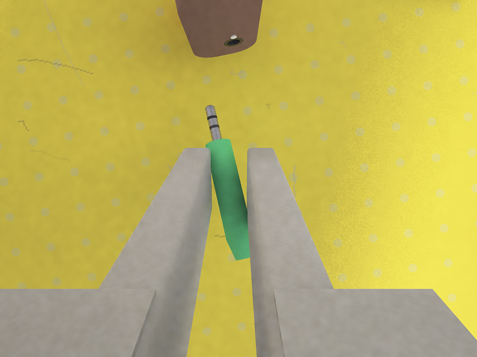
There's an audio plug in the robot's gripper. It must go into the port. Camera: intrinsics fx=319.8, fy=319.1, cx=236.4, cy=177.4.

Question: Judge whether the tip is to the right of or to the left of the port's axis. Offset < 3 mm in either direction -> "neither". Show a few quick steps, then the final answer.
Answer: Tip at (209, 106), port at (233, 42)
Gap along the axis ≈ 18.4 mm
Pushed straight in, it lands at (198, 54)
Its miss has a component of 36.6 px to the left
Scale that way ≈ 2.91 px/mm
Offset = 36.6 / 2.91 = 12.6 mm
=> left
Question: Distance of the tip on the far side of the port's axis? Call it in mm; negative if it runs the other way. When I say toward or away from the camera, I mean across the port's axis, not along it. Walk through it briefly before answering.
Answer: Tip at (209, 106), port at (233, 42)
Gap along the axis ≈ 18.4 mm
Pushed straight in, it lands at (198, 54)
Its miss has a component of 5.0 px further from the camera
Scale that way ≈ 1.07 px/mm
Offset = 5.0 / 1.07 = 4.7 mm
=> 4.7
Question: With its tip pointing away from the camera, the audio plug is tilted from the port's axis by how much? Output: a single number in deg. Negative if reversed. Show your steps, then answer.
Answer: If it were straight, the audio plug would be seen about 79° from end-on
It's seen about 66° from end-on
Its tail end leans 79 - 66 = 13° nearer to the camera, so its tip points further from the camera
=> 13
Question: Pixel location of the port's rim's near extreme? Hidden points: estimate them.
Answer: (233, 39)
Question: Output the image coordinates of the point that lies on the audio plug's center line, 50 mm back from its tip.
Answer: (241, 247)
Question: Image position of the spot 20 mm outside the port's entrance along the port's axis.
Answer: (245, 101)
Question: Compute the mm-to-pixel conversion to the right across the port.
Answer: 3.0
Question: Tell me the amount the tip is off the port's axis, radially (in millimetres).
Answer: 13.4 mm
